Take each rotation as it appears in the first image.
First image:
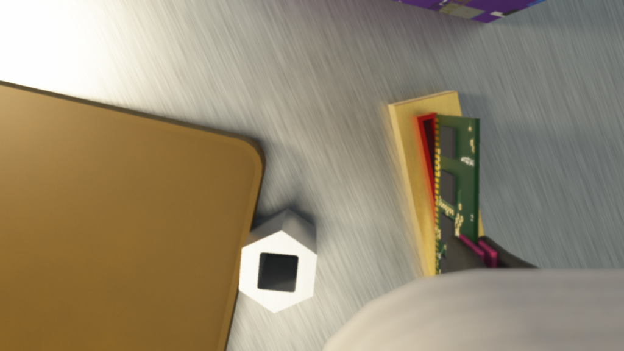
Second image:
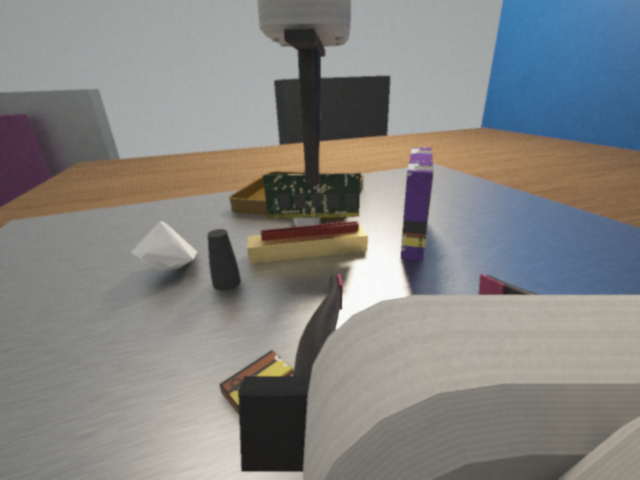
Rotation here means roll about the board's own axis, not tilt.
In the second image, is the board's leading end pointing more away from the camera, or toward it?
away

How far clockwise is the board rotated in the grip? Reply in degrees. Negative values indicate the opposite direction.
-2
